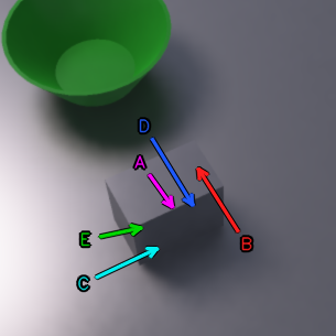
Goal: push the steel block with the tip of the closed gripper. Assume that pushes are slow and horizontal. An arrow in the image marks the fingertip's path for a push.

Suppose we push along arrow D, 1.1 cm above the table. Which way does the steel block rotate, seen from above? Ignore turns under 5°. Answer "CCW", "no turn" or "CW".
CW
